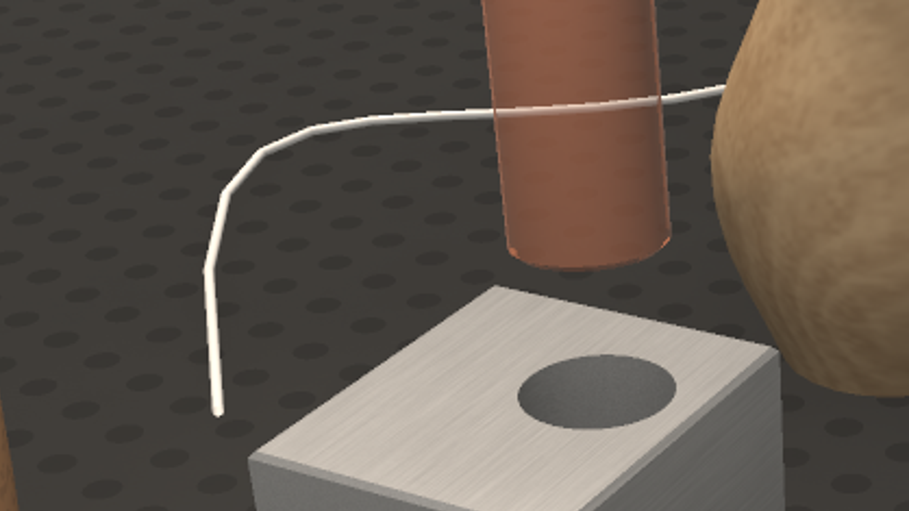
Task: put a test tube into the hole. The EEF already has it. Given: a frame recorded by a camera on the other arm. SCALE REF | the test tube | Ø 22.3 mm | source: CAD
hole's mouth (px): (597, 391)
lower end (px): (589, 246)
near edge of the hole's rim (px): (600, 429)
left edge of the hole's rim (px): (517, 397)
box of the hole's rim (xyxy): [517, 354, 675, 429]
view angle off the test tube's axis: 71°
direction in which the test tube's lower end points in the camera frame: [0.05, 0.89, 0.45]
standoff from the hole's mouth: 26 mm
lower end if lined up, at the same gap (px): (583, 226)
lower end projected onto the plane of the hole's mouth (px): (603, 412)
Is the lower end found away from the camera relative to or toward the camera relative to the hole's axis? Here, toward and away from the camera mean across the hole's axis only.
toward
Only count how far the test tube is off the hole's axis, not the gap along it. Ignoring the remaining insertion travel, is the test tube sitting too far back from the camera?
No.
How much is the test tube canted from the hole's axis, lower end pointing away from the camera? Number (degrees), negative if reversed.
-6
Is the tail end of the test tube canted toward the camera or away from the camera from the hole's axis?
away
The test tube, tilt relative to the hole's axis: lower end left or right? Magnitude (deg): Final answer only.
0°
